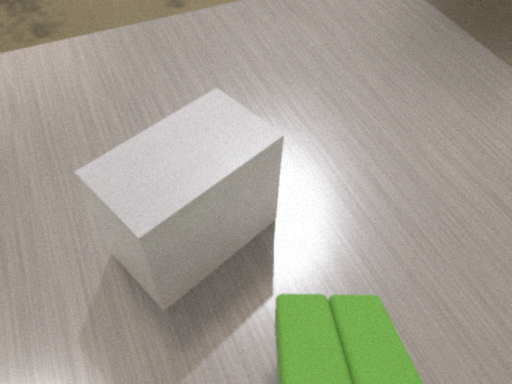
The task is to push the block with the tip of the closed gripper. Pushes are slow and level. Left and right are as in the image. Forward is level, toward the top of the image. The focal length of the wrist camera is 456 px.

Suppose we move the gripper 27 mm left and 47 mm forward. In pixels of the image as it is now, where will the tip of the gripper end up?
[229, 173]

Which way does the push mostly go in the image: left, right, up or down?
up

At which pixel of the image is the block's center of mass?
[190, 198]

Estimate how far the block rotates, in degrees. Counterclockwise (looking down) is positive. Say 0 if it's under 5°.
23

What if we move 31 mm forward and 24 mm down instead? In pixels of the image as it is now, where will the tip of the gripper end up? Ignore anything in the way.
[308, 254]

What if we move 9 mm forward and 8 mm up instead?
[326, 267]

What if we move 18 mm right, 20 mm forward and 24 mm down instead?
[365, 284]
